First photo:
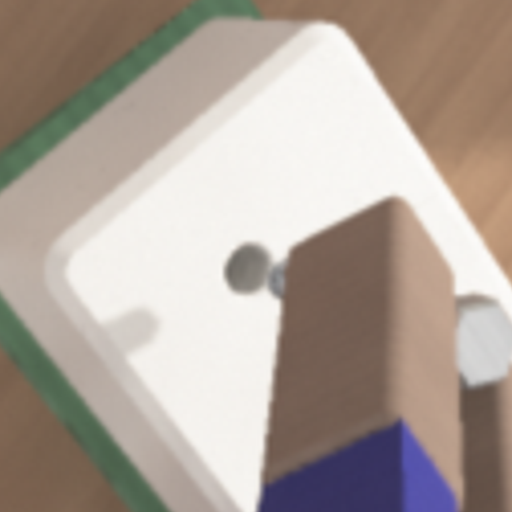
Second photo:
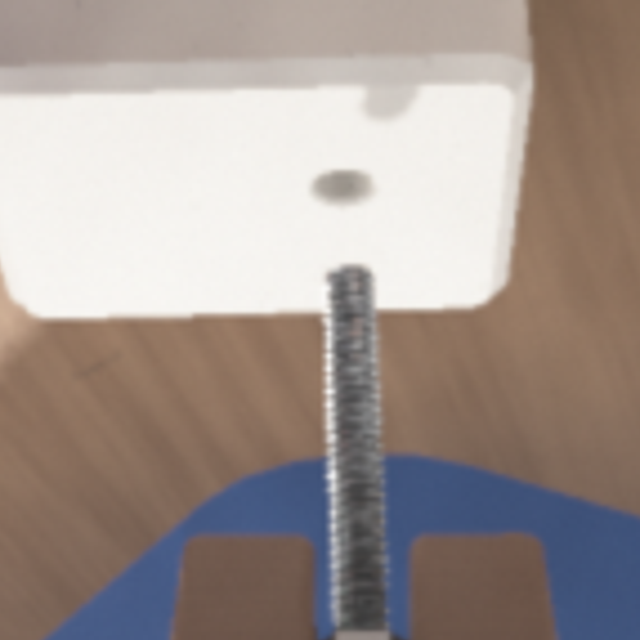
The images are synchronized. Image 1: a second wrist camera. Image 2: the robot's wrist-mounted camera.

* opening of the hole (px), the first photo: (248, 270)
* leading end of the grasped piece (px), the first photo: (284, 279)
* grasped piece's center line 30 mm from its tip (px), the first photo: (459, 336)
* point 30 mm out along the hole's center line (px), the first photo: (410, 323)
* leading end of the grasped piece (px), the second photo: (349, 274)
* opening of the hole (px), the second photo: (344, 188)
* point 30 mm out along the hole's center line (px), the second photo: (355, 546)
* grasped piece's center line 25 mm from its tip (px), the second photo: (360, 580)
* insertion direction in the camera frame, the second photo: [-0.02, -0.89, 0.46]
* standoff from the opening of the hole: 7.6 mm
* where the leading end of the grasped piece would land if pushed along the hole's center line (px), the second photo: (347, 189)
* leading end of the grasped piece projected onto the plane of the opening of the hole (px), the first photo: (248, 267)
